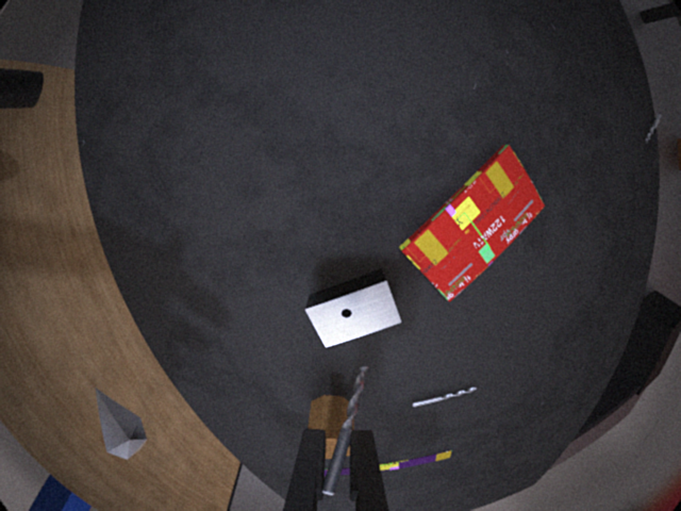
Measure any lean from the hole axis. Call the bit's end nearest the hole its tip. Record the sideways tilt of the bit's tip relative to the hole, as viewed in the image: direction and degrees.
Right, 14°

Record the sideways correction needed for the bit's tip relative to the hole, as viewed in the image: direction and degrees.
Left, 14°

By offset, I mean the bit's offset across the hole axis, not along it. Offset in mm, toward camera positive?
-17.3 mm

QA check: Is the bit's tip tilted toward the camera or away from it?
The tip is tilted 5° toward the camera.

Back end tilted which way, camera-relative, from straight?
Away from the camera.

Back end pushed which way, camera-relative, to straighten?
Toward the camera.

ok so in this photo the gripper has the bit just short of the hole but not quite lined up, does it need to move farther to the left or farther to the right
farther to the left

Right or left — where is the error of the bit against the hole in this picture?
Right

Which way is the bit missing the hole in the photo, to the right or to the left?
It's missing it to the right.
